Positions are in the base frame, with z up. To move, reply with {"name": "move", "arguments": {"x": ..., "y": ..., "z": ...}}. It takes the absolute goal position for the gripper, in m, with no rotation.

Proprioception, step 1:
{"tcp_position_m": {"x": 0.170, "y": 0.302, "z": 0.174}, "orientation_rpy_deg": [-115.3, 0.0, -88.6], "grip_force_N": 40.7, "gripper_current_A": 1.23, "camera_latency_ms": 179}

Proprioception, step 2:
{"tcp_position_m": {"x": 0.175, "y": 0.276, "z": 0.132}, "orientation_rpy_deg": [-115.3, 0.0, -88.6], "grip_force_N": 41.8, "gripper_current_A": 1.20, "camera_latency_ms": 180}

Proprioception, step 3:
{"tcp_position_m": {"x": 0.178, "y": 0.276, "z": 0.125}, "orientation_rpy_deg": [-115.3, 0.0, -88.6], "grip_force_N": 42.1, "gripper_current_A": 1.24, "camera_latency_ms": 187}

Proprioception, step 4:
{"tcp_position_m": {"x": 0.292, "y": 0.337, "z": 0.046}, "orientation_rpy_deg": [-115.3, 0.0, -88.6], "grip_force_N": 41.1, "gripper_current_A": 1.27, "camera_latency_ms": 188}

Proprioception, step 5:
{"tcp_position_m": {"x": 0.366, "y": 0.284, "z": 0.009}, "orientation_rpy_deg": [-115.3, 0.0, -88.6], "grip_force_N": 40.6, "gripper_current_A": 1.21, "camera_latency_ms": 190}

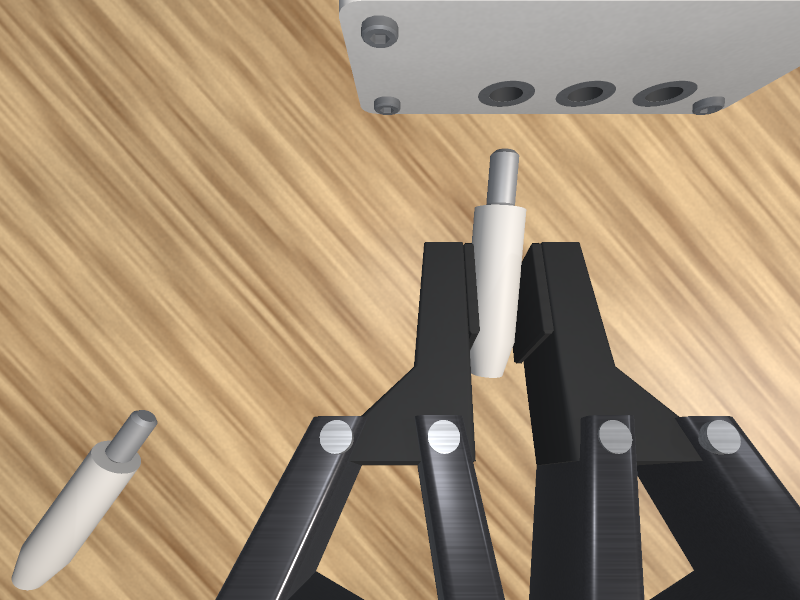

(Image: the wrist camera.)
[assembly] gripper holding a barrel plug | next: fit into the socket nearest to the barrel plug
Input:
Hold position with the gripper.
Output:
{"name": "move", "arguments": {"x": 0.366, "y": 0.284, "z": 0.009}}

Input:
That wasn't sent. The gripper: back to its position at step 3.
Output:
{"name": "move", "arguments": {"x": 0.178, "y": 0.276, "z": 0.125}}
